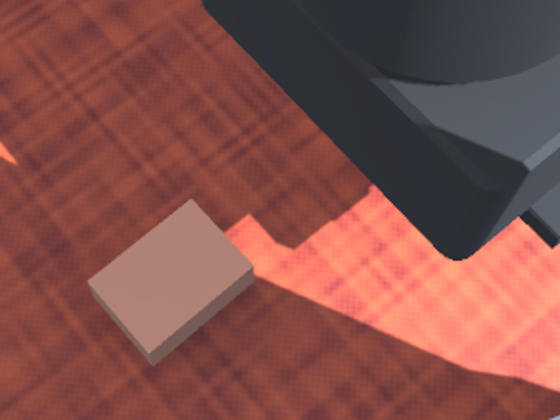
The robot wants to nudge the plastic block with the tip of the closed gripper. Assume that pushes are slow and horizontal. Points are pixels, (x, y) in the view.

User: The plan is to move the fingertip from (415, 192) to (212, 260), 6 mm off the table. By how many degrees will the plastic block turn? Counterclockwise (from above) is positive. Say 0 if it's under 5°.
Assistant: 0
